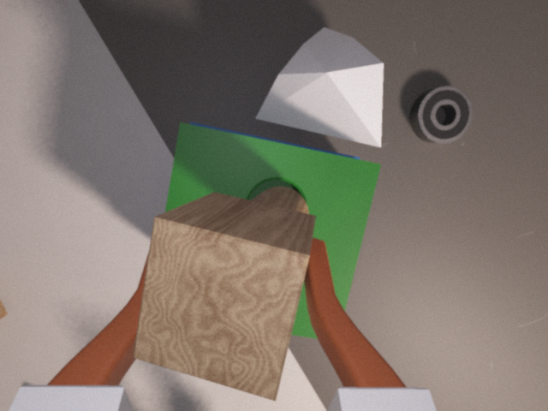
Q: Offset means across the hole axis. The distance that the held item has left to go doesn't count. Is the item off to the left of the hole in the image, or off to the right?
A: It's off to the right.

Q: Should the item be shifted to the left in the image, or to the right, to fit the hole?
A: It should be shifted to the left.

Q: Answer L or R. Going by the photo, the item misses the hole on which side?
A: R

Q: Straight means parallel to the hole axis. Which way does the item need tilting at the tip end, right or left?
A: Left

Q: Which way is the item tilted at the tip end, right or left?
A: Right

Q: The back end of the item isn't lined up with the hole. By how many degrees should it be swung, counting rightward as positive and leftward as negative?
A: +13°

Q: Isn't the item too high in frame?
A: No

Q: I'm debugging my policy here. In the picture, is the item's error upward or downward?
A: Downward
